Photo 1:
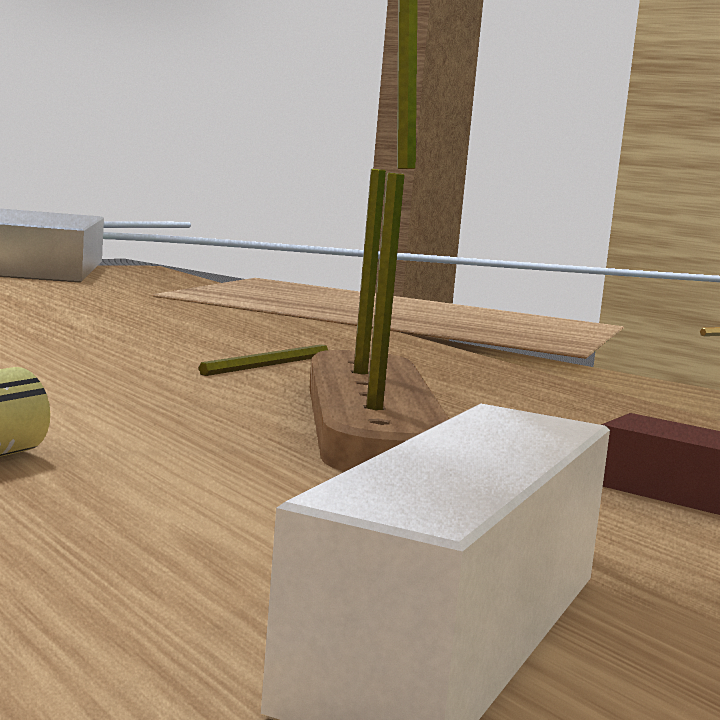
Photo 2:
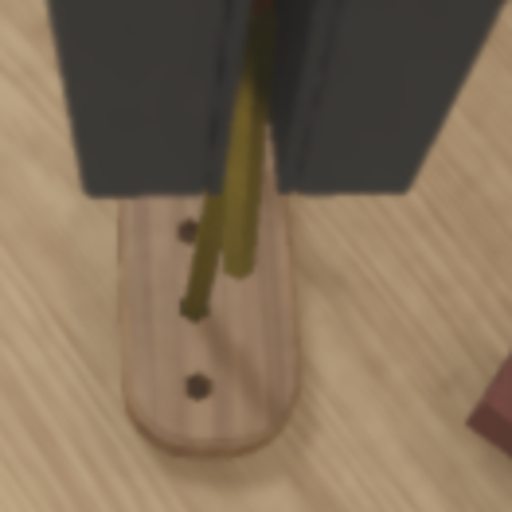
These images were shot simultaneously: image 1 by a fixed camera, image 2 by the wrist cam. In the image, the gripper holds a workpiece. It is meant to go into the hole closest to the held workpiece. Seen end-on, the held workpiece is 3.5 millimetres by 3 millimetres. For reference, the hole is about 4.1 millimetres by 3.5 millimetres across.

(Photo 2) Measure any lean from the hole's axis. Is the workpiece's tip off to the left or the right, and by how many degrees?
The right, 5°

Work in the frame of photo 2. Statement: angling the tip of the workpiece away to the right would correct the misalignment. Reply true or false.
false

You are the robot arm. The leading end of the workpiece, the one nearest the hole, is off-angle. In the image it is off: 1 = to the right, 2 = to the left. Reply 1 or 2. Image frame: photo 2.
1
